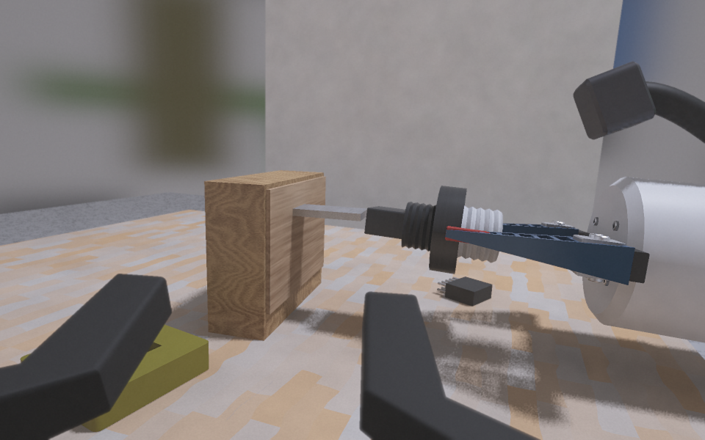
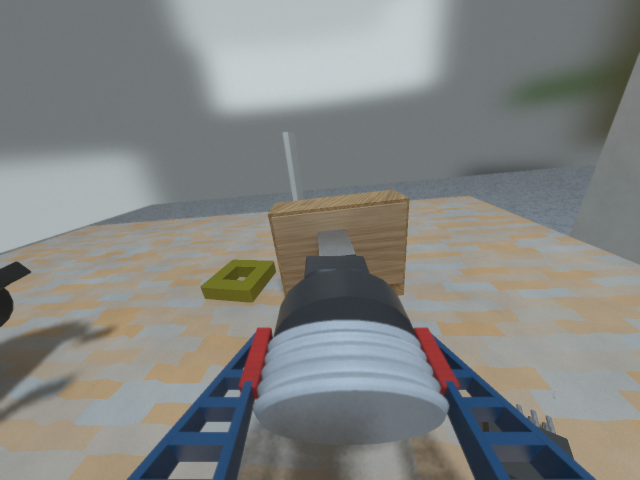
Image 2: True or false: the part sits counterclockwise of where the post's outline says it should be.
False.
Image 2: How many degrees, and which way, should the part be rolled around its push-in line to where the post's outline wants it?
6° counterclockwise.
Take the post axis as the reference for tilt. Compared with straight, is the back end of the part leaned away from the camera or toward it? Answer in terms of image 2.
Away from the camera
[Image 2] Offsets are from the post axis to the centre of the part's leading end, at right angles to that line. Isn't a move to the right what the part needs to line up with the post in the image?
Yes
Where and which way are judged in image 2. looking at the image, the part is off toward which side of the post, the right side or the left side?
the left side
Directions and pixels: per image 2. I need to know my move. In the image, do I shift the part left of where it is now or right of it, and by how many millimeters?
Right of it, 3 mm
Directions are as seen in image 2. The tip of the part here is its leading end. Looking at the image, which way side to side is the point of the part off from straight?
Right
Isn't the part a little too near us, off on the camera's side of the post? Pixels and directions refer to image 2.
No
